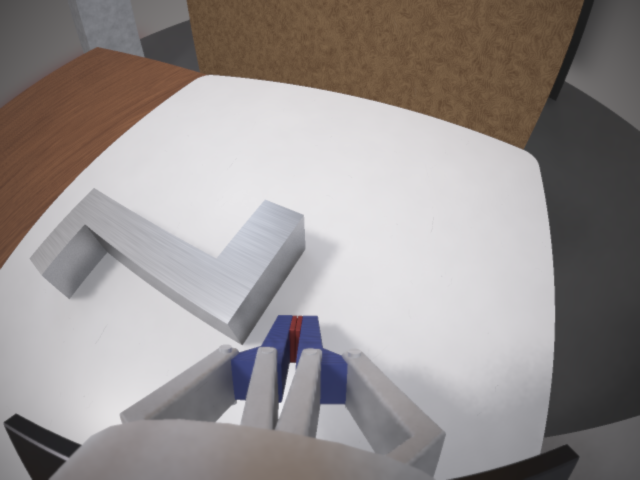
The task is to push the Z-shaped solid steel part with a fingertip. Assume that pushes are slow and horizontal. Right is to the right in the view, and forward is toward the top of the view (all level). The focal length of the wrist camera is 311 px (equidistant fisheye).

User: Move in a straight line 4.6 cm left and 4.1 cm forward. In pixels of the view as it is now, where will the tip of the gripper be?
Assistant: (221, 260)

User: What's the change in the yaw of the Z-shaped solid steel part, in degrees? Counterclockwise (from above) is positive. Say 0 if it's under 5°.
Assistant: 11

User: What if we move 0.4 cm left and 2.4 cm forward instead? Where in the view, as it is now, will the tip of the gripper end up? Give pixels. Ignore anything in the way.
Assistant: (292, 288)
